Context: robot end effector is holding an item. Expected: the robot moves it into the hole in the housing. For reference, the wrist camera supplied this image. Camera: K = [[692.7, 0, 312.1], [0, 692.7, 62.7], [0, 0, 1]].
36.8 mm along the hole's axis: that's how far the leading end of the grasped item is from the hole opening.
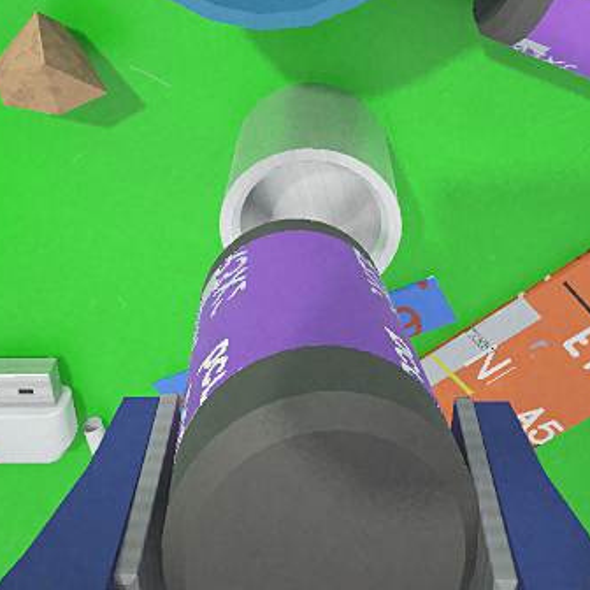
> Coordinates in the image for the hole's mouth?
(310, 228)
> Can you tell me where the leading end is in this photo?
(292, 302)
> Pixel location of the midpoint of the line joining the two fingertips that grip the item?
(315, 441)
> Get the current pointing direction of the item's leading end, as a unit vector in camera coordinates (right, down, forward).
[-0.09, -0.11, 0.99]
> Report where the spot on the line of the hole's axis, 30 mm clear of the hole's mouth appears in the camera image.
(308, 339)
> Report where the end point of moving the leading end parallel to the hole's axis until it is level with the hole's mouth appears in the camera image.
(299, 171)
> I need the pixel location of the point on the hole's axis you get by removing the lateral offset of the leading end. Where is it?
(307, 371)
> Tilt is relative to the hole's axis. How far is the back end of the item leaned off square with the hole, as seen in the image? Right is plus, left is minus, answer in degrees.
5°
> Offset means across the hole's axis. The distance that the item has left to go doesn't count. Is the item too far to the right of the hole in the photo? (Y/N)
N
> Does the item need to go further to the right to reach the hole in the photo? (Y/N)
Y
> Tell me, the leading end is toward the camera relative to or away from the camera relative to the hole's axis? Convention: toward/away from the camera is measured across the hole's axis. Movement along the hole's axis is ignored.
Toward
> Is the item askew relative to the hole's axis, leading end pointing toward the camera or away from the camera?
Away
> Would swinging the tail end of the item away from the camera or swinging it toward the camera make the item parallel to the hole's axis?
Away
